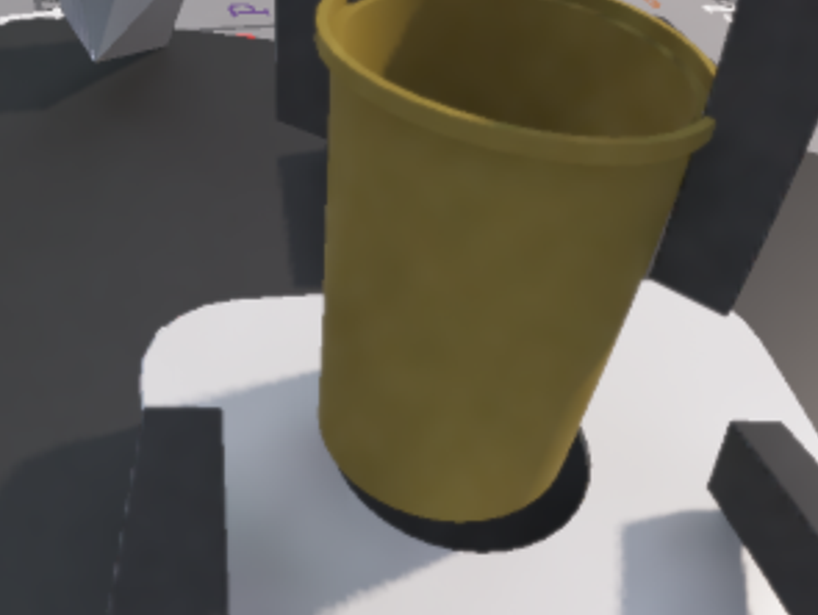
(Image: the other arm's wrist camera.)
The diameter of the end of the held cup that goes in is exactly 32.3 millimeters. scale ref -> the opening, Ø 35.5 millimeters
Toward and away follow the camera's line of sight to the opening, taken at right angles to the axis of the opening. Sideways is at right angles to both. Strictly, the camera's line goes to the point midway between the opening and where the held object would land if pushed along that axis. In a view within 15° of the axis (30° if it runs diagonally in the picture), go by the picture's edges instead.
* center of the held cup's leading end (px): (443, 420)
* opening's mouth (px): (463, 439)
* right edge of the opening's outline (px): (589, 481)
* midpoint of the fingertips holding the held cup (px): (507, 184)
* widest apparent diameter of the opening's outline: 269 px
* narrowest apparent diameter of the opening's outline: 200 px
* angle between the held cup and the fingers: 0.0°
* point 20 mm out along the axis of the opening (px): (499, 328)
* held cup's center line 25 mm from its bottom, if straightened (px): (487, 271)
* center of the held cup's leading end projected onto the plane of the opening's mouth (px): (438, 435)

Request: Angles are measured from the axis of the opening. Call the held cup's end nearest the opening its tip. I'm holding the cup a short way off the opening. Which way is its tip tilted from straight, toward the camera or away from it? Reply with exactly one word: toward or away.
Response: toward
